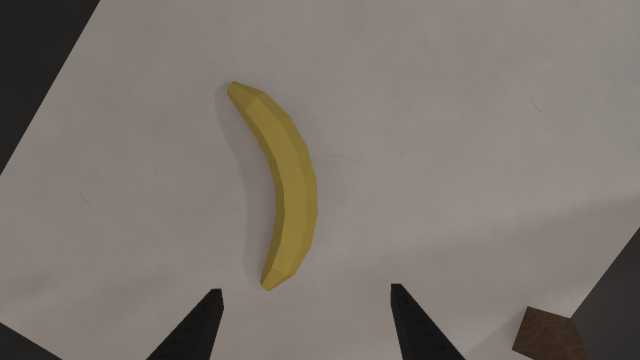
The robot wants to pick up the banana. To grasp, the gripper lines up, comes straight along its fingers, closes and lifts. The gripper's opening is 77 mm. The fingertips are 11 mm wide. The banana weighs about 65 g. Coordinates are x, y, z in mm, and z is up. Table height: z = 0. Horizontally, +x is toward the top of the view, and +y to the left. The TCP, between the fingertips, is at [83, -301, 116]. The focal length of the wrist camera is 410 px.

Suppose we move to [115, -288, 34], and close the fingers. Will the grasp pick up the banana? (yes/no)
no

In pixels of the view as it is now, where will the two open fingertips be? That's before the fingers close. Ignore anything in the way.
[231, 201] and [350, 197]

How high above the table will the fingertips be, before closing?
34 mm

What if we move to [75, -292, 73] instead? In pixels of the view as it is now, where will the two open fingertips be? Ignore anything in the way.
[224, 283] and [361, 279]

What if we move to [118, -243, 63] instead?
[143, 204] and [276, 200]

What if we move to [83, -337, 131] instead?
[297, 313] and [480, 308]

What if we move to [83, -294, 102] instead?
[214, 287] and [370, 282]

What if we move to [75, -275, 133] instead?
[150, 333] and [333, 328]

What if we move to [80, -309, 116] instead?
[239, 305] and [406, 301]
